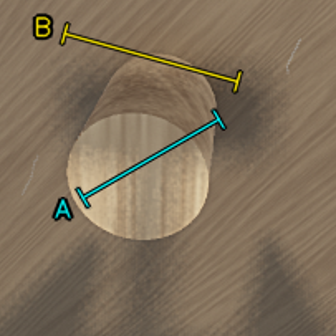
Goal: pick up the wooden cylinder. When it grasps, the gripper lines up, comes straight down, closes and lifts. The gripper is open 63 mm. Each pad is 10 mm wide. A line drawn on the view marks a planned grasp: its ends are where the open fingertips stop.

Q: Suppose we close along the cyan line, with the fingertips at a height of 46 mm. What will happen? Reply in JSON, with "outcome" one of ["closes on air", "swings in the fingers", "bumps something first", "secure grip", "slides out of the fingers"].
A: {"outcome": "secure grip"}
